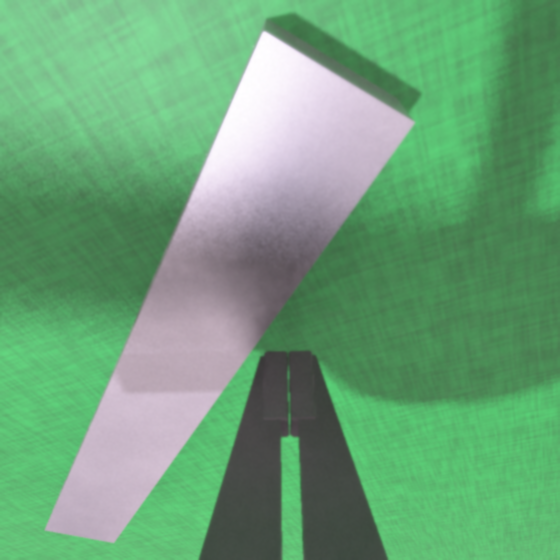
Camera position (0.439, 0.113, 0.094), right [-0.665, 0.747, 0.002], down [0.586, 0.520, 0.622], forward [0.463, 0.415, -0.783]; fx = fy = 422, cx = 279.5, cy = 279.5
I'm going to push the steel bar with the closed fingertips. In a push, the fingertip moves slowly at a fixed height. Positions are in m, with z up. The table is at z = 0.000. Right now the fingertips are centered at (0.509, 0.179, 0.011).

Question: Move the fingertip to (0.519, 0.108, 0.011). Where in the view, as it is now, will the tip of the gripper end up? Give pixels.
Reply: (36, 246)

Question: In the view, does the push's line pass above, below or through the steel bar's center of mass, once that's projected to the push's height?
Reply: Above it

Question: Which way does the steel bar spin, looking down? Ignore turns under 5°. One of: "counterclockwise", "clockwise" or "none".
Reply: counterclockwise

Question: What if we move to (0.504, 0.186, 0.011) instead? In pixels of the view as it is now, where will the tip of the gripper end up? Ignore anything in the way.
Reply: (314, 361)

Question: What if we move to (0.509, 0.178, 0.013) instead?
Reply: (284, 363)
